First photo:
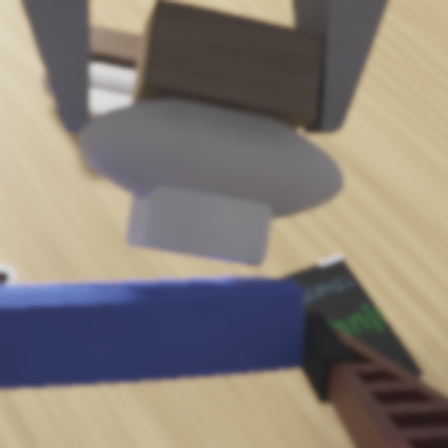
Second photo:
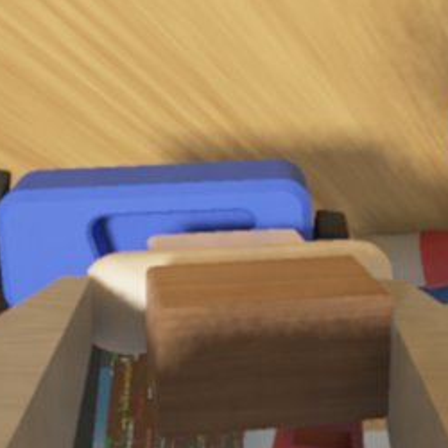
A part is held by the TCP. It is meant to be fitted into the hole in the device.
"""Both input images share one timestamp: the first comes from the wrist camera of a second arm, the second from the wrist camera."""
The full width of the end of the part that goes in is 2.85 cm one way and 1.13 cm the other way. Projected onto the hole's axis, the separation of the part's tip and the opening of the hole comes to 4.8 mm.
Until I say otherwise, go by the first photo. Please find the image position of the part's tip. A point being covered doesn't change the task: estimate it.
[199, 255]
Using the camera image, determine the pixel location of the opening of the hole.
[151, 283]
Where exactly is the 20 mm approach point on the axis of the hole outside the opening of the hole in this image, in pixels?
[148, 177]
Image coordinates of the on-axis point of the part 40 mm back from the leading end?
[227, 57]
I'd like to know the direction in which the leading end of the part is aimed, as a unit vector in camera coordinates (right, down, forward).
[-0.15, 0.99, -0.07]
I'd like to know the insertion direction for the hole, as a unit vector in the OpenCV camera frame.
[0.03, 1.00, 0.01]
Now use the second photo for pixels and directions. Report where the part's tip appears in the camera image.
[222, 259]
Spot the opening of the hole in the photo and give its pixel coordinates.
[174, 251]
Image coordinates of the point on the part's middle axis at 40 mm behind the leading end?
[268, 348]
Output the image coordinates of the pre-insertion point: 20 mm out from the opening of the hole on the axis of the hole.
[165, 294]
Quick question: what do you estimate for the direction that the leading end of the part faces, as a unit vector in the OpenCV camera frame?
[-0.18, -0.16, 0.97]
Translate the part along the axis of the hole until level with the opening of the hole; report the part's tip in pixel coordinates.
[223, 250]
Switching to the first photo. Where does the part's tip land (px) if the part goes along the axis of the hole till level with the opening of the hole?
[200, 281]
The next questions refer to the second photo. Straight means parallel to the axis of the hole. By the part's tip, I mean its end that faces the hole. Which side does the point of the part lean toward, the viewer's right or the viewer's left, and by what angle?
The viewer's left, 10°
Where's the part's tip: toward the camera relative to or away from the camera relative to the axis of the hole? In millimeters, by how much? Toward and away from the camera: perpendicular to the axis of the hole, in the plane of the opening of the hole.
Toward, 1.6 mm
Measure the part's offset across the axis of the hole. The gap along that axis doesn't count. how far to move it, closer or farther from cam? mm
farther, 1.6 mm
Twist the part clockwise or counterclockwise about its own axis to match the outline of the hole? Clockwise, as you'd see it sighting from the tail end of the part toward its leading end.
Counterclockwise
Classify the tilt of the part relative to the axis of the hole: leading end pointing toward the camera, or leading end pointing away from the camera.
Away
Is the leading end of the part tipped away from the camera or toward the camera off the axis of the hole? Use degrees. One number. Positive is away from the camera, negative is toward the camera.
5
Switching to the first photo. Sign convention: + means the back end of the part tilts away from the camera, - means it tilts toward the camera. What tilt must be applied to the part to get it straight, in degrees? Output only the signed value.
-5
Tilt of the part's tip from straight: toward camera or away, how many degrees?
Toward, 5°
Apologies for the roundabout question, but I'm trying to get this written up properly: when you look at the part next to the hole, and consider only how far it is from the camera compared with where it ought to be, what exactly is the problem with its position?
It's too far from the camera
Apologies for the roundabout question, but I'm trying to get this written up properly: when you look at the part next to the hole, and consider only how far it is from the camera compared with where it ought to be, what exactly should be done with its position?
Move it closer to the camera
